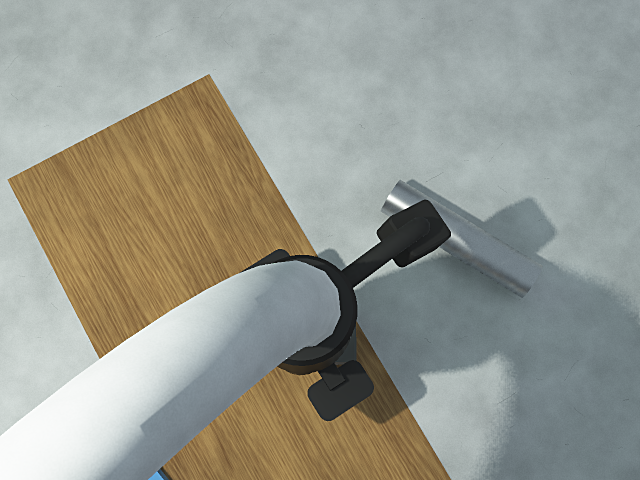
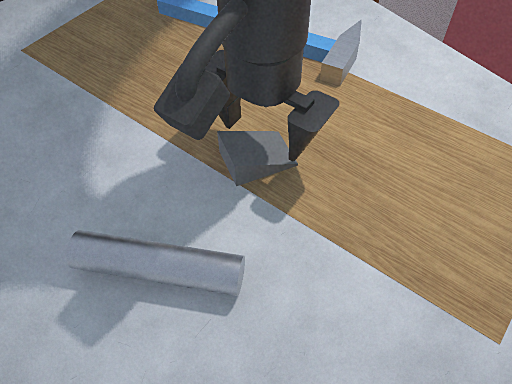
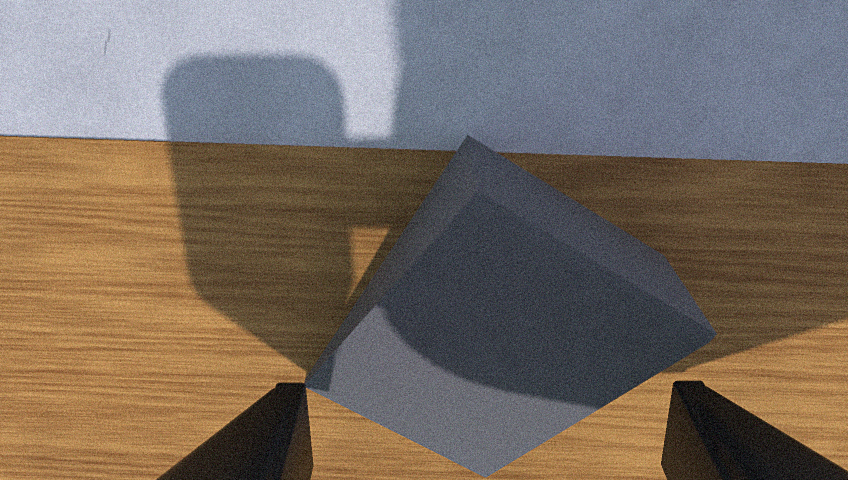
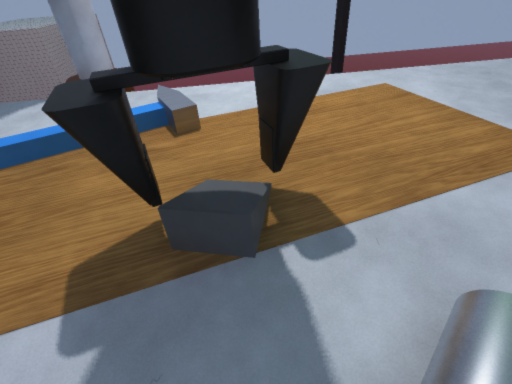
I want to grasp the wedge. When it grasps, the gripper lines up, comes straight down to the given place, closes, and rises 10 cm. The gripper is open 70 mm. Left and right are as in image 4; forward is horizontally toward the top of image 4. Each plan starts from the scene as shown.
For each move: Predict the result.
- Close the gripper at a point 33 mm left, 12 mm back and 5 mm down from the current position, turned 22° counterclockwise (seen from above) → It slips out of the fingers as they lift.
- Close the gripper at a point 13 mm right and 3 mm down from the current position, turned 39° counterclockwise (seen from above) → A finger hits the wedge on the way in.
